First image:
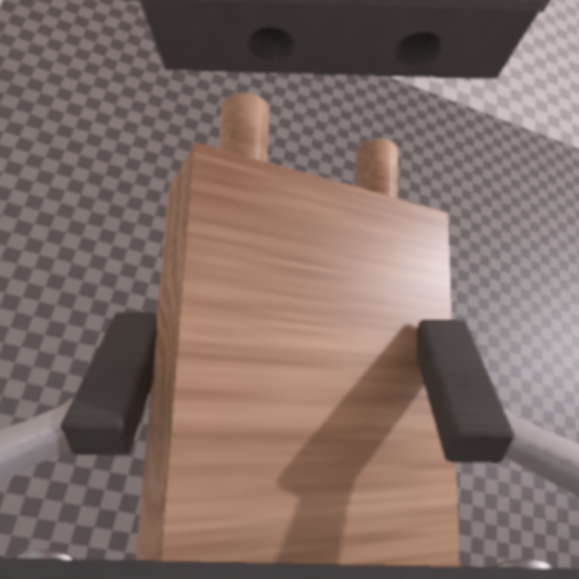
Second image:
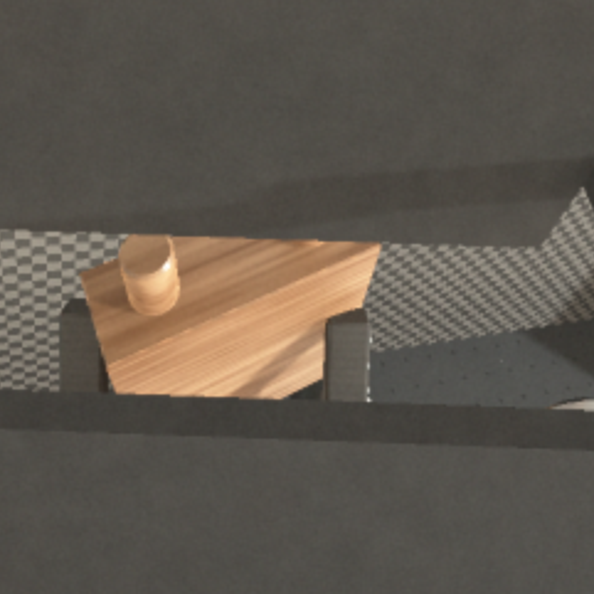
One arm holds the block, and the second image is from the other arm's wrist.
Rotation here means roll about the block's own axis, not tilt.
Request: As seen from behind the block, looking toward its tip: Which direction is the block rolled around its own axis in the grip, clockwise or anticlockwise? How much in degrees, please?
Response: Clockwise, 26°
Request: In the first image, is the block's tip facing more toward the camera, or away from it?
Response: Away
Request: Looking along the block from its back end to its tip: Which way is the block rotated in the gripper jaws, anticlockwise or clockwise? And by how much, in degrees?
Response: Clockwise, 26°
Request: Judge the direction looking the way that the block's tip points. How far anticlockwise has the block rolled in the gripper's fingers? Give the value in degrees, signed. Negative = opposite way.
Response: -26
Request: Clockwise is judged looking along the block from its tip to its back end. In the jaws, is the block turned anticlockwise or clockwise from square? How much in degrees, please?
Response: Anticlockwise, 26°
